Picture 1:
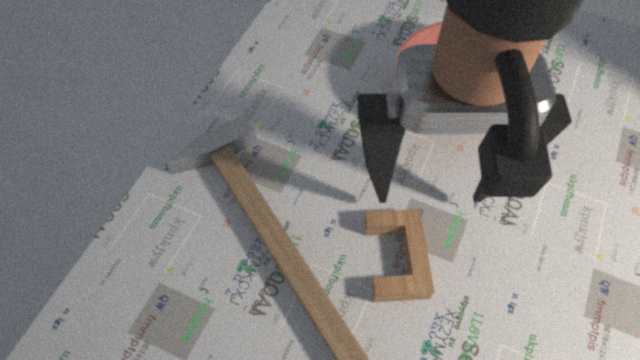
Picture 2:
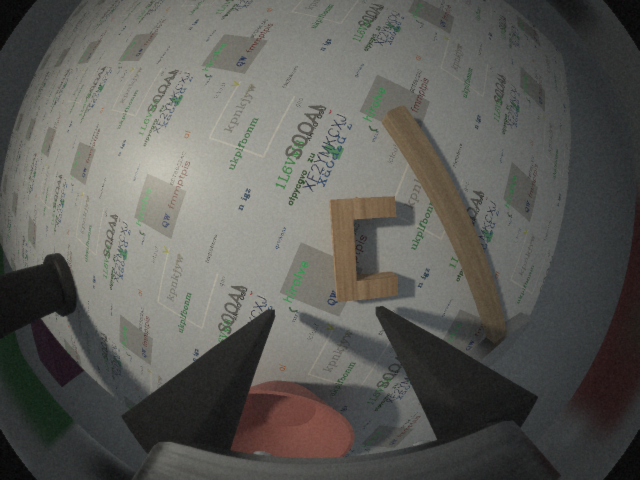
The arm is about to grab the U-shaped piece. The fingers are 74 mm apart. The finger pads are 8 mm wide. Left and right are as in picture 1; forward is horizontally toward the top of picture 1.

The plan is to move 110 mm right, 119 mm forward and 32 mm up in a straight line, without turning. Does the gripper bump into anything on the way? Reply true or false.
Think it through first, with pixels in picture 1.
Path of the gripper's tip: (429, 199) to (543, 68)
Height above the table: 18 mm to 50 mm
After 78 mm, a finger hits the bowl at (444, 123).
Answer: true
